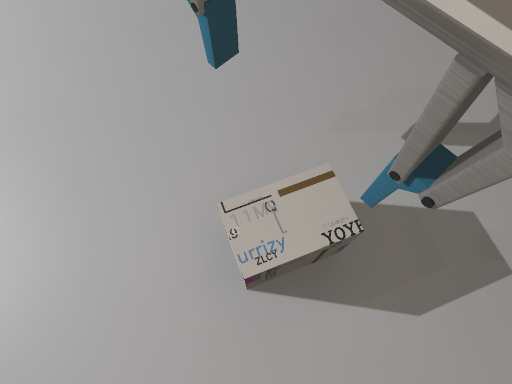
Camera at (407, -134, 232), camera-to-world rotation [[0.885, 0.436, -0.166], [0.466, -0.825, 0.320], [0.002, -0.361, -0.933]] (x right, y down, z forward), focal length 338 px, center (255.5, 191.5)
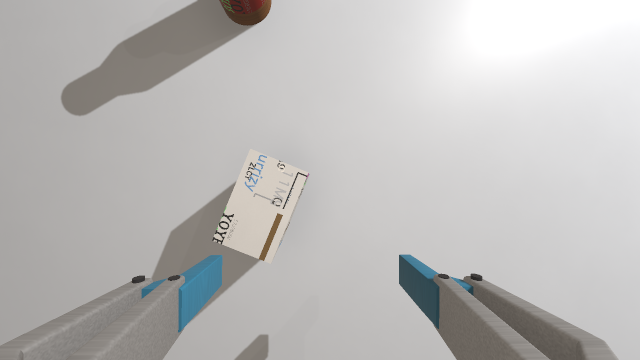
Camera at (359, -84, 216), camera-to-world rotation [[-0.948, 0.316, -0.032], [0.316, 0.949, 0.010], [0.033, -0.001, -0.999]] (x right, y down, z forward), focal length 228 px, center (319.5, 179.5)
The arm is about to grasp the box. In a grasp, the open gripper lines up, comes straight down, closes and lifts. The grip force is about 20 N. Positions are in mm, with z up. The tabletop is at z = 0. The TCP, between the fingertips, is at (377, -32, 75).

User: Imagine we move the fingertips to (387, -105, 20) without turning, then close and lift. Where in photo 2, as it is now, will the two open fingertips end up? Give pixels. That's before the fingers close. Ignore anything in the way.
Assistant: (208, 166) and (337, 168)

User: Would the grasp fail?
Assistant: No.
